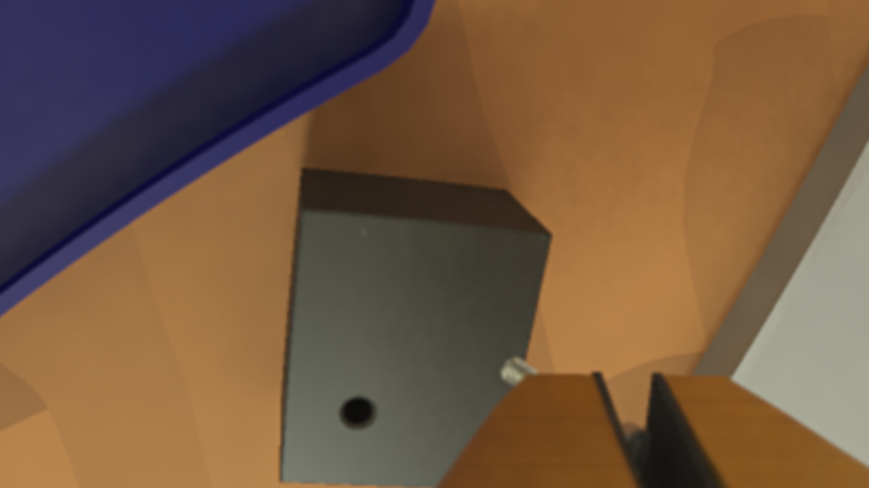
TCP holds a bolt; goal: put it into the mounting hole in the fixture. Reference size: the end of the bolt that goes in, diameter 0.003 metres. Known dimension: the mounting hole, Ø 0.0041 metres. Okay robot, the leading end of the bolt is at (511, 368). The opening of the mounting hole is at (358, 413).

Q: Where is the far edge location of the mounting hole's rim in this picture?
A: (363, 425)

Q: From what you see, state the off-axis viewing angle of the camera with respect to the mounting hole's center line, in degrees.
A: 29.0 deg

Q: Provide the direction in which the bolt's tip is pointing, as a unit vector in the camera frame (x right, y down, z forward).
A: [-0.51, -0.47, 0.72]

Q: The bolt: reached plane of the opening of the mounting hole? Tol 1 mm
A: No

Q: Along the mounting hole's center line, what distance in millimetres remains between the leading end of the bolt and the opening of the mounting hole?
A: 12 mm

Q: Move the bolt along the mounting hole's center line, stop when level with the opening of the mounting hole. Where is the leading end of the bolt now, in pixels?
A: (489, 328)

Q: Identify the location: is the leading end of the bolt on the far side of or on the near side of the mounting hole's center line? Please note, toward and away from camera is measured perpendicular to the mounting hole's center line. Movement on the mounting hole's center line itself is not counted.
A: Near side

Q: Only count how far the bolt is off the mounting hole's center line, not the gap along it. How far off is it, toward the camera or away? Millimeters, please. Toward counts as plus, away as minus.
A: +6 mm

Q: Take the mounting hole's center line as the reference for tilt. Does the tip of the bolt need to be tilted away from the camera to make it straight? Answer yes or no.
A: yes

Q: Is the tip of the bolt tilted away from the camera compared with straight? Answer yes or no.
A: no

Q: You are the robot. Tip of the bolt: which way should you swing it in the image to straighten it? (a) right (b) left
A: a
